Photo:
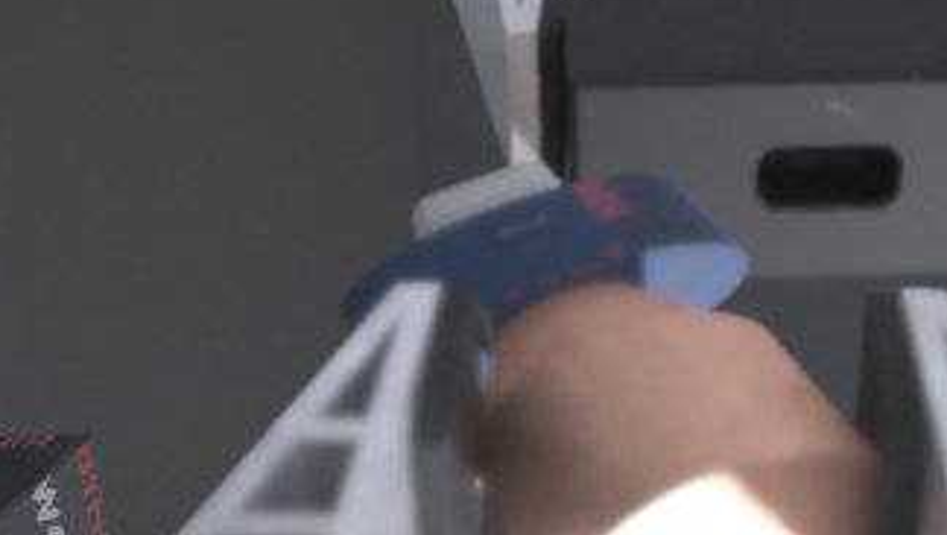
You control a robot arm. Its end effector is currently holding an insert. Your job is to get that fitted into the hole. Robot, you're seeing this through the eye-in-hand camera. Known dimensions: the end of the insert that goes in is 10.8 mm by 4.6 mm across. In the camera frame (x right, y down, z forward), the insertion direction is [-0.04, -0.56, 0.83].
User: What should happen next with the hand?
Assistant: Swing the insert's back end 18 degrees left, pivoting on its tip. Roll it 11 degrees clockwise, as seen from its back end. Move the insert 27 mm right and 8 mm away from the camera. Then push it straight in.
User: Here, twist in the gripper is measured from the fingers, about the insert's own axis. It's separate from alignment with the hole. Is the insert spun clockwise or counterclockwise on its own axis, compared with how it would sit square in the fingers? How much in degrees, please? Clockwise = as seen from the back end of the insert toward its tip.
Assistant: Counterclockwise, 11 degrees
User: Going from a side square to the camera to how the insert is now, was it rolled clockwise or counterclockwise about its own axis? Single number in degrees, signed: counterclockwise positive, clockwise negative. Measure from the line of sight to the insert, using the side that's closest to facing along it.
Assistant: -18
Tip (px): (482, 204)
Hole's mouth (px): (827, 178)
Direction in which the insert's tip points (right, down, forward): [-0.35, -0.51, 0.79]
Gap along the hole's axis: 13 mm
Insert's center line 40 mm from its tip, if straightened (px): (464, 530)
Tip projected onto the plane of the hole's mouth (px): (486, 131)
